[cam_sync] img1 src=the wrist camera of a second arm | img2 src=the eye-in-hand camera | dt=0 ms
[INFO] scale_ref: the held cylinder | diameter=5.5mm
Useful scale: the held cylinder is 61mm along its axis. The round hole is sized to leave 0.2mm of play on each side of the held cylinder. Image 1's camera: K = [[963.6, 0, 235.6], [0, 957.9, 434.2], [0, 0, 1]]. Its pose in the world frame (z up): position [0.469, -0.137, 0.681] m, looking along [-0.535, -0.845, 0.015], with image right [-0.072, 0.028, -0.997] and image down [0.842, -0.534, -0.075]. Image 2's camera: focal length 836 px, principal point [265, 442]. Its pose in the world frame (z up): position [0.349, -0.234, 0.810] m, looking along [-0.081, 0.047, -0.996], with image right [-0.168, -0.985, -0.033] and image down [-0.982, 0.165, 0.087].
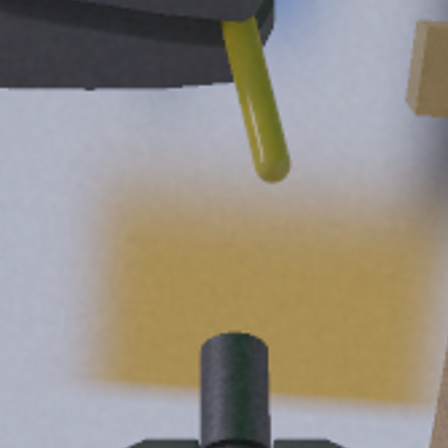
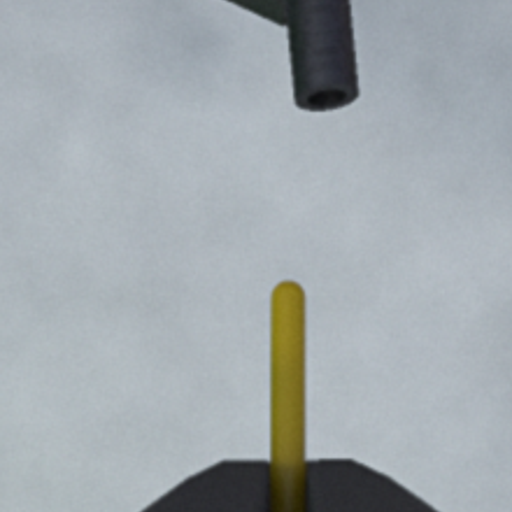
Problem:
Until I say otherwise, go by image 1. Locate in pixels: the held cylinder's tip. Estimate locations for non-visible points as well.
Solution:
[276, 179]

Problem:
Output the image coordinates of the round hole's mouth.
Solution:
[234, 351]

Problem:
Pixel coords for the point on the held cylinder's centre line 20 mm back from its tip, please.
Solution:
[250, 75]

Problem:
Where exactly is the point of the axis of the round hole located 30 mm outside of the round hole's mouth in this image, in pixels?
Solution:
[232, 191]

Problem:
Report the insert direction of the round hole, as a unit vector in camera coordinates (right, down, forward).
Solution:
[0.01, 0.88, -0.48]

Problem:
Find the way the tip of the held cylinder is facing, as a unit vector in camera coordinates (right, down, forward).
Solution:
[0.18, 0.91, -0.38]

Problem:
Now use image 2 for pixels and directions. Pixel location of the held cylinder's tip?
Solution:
[288, 281]

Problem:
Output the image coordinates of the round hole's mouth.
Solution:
[326, 98]

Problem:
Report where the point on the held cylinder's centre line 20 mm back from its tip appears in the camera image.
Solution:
[288, 408]

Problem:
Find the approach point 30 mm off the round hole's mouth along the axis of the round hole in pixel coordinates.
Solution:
[346, 302]

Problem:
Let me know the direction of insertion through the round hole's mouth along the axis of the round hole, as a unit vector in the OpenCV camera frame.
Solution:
[-0.10, -1.00, 0.00]

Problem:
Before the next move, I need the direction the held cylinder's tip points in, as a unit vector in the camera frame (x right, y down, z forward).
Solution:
[0.00, -0.99, 0.17]

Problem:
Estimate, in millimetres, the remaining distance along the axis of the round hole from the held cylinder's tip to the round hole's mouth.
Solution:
24.8 mm

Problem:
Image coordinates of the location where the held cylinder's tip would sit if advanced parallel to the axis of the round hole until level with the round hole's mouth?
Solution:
[272, 120]

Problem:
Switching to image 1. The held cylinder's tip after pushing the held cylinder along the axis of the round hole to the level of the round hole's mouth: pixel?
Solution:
[281, 318]

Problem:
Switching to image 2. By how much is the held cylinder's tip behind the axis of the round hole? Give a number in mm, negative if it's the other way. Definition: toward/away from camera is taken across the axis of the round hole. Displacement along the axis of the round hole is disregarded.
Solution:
5.8

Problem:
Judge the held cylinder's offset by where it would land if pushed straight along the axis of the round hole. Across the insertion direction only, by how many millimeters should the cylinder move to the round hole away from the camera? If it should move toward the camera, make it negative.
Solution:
-5.8 mm

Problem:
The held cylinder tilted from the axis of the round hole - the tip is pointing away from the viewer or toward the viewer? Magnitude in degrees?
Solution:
10.0° away

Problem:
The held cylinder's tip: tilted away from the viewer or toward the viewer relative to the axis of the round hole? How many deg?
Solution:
10.0° away

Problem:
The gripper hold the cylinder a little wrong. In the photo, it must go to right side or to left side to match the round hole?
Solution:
Right side
